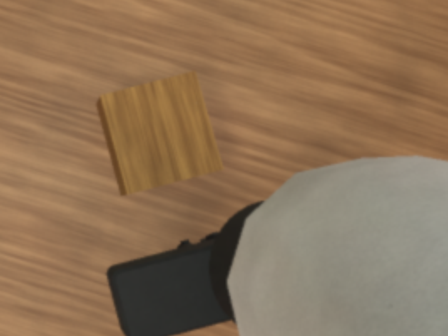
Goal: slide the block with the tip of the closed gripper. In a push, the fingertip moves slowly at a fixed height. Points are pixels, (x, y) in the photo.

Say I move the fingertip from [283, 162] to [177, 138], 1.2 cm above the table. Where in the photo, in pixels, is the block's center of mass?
[156, 135]

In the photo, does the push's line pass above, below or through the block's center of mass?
Through it

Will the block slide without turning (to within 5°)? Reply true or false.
true
